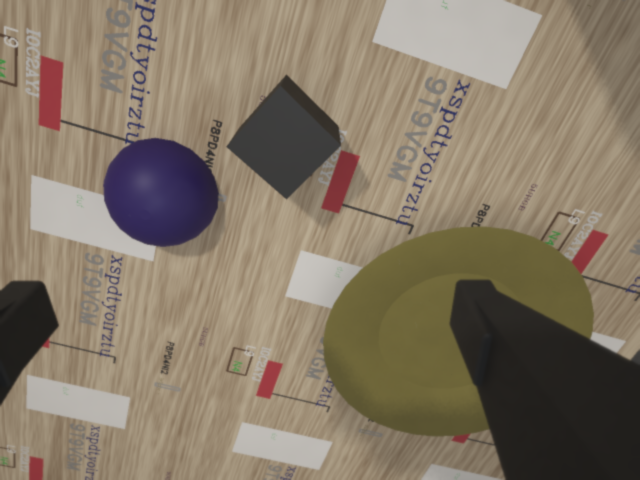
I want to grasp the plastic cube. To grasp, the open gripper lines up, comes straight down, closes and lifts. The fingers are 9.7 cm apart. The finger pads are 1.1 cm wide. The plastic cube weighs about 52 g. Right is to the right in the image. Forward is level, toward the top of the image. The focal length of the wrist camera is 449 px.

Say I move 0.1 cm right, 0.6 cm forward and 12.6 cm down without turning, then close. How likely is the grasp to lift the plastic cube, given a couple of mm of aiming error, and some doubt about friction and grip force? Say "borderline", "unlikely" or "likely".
likely
